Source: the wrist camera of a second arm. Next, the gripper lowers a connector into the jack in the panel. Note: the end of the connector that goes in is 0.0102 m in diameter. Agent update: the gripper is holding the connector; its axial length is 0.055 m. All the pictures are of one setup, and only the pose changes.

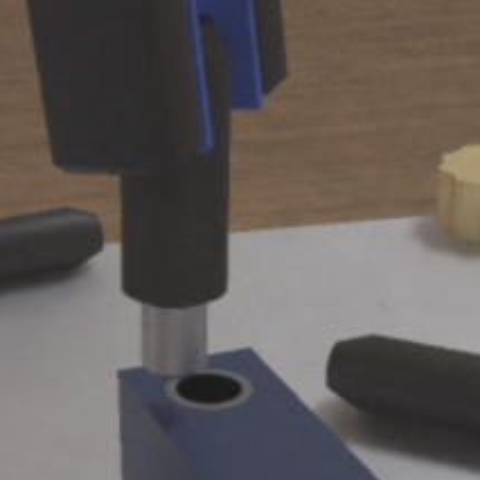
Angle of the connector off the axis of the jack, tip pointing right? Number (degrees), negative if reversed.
-1
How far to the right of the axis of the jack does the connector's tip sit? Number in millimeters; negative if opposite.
-5.4
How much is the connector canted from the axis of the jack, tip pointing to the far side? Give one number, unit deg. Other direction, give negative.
-2

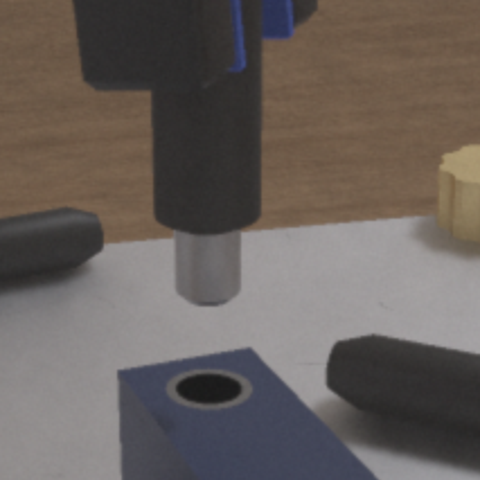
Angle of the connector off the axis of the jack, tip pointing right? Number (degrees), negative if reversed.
0
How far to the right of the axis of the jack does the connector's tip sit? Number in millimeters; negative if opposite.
0.0
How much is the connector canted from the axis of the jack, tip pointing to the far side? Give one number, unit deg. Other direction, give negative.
0
